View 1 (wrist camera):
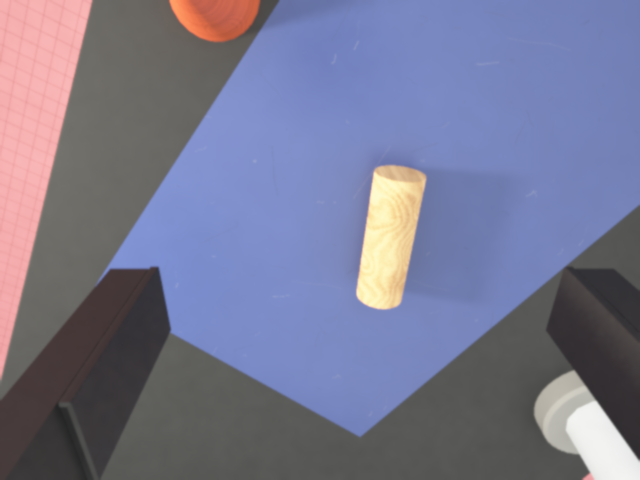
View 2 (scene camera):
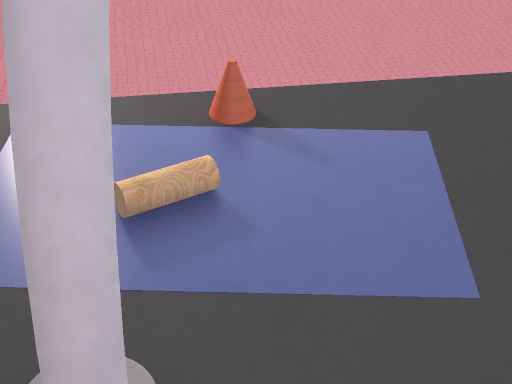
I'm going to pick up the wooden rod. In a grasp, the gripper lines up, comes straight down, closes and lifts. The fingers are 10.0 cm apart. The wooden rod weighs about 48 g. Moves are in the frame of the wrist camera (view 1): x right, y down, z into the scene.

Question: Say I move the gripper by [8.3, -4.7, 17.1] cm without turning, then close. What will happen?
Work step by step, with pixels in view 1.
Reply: Open fingertips: [386, 190] and [540, 190]
Their height above the table: 1.7 cm
Way in: a finger hits the wooden rod at [387, 212].
Answer: A finger hits the wooden rod on the way in.
